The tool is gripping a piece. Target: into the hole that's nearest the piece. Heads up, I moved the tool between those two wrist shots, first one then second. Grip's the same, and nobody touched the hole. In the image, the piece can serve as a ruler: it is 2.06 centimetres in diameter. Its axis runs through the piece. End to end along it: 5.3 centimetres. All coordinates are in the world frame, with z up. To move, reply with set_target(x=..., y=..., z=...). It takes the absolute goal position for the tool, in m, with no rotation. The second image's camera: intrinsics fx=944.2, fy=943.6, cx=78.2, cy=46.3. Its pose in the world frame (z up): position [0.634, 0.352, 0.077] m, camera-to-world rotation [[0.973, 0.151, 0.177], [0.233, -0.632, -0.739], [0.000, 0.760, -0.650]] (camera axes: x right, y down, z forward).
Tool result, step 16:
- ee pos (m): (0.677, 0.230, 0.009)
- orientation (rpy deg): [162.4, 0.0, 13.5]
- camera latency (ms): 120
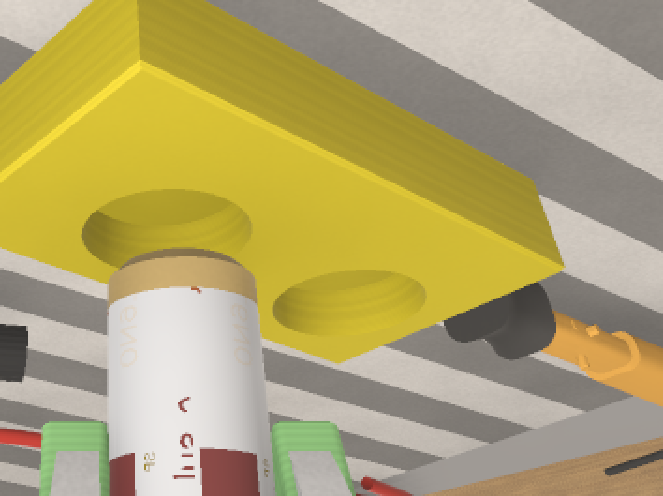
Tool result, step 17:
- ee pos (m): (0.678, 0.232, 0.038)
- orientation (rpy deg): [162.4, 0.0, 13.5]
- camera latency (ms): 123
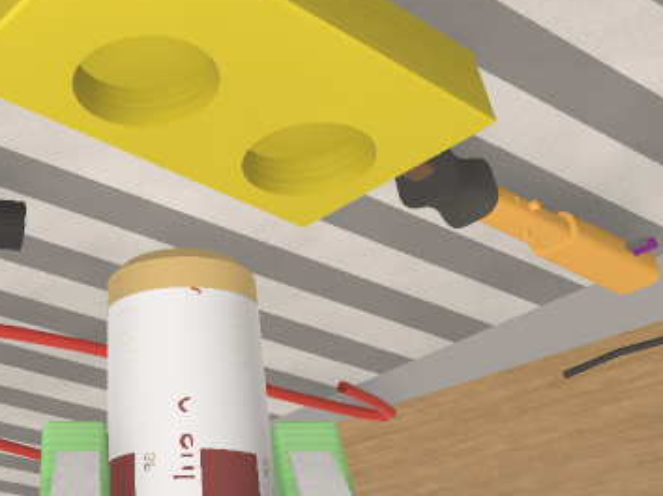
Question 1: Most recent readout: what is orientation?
[162.4, 0.0, 13.5]
